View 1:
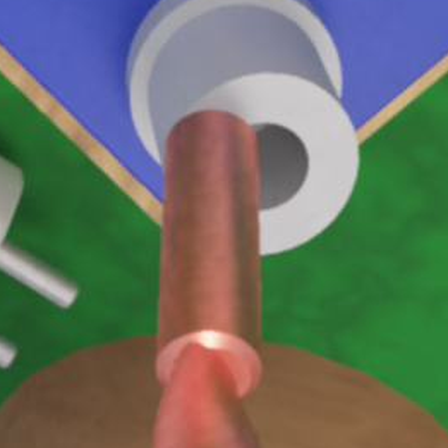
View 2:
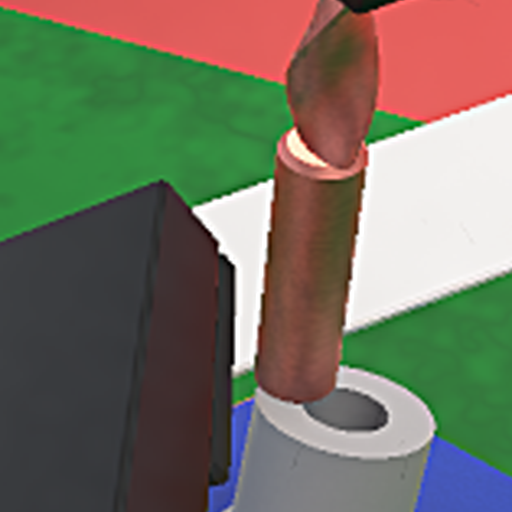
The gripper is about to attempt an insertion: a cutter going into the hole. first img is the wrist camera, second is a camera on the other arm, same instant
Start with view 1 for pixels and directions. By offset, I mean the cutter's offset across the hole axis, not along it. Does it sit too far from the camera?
No.
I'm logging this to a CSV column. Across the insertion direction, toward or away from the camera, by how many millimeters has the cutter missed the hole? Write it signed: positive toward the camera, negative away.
5.3
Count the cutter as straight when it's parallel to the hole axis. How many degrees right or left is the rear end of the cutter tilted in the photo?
11° left.
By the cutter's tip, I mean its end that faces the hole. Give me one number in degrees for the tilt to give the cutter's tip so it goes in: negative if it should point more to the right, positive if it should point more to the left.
+11°
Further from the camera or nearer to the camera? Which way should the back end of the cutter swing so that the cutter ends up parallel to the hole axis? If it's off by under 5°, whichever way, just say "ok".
Nearer
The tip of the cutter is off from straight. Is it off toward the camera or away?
toward
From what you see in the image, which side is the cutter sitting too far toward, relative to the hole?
The left
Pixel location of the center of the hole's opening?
x=262, y=167
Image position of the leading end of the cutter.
x=212, y=142
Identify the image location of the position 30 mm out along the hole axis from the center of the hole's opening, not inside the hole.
x=310, y=309
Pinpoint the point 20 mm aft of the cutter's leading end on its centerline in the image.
x=210, y=272
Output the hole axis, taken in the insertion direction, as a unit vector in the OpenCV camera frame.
[-0.12, -0.61, 0.79]
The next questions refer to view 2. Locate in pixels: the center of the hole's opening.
x=345, y=409
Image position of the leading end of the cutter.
x=294, y=380
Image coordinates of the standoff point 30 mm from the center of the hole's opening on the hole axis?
x=399, y=172
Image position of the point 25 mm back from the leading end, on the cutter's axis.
x=315, y=211
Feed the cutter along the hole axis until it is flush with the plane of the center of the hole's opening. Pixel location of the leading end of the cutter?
x=292, y=389
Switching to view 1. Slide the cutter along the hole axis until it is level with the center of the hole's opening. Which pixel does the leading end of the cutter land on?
x=210, y=137
